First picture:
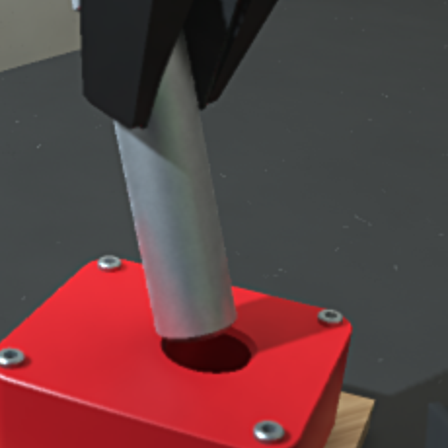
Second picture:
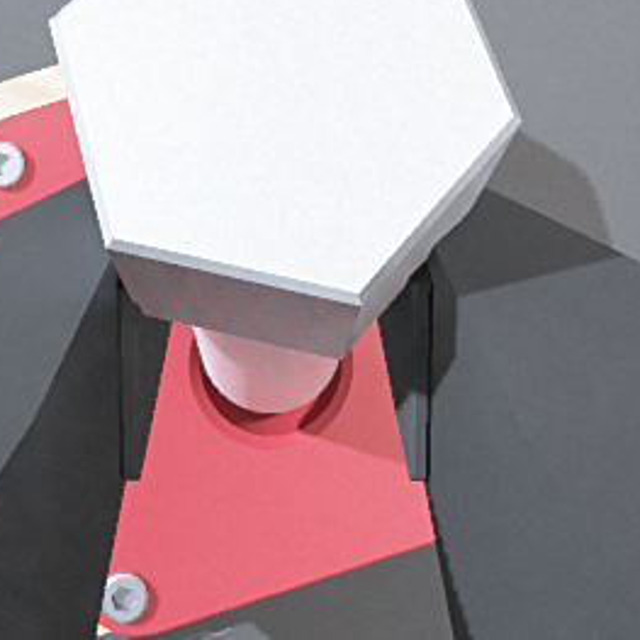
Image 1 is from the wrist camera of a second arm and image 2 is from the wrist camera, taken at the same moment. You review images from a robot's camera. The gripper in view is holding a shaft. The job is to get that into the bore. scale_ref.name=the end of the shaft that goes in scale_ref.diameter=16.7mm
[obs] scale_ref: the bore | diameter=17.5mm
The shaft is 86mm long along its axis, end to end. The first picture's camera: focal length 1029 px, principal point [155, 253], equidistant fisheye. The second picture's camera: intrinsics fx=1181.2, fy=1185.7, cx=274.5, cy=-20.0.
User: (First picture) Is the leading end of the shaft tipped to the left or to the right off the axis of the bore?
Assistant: right
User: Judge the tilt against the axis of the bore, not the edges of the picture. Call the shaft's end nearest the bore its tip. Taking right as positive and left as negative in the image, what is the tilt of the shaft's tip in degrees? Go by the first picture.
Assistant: 16°
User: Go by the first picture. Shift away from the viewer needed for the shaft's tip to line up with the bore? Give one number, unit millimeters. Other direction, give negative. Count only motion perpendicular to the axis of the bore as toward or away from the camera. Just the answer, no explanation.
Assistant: -1.8
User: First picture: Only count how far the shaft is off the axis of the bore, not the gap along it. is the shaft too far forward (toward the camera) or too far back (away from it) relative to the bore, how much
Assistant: too far back, 1.8 mm
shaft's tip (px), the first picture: [197, 330]
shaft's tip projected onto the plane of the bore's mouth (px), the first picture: [196, 341]
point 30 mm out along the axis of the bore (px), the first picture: [223, 212]
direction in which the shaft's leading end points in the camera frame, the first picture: [0.19, 0.96, 0.22]
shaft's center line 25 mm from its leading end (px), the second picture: [272, 297]
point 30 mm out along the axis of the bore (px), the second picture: [269, 429]
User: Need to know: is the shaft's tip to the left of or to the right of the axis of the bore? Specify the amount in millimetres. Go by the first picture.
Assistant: left, 2.7 mm
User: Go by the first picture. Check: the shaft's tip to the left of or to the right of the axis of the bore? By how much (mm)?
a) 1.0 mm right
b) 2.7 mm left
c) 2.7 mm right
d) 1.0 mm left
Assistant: b
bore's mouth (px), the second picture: [270, 364]
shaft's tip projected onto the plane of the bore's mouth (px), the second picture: [270, 336]
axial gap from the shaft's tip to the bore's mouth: 2.4 mm
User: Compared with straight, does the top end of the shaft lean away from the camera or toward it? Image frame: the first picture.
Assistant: away
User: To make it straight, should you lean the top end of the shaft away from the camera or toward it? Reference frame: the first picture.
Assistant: toward
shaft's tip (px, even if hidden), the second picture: [270, 340]
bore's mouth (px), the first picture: [209, 346]
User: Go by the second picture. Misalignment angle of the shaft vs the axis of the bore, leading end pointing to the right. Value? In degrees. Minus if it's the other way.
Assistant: -1
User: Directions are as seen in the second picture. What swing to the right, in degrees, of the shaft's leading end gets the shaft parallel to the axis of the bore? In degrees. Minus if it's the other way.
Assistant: 1
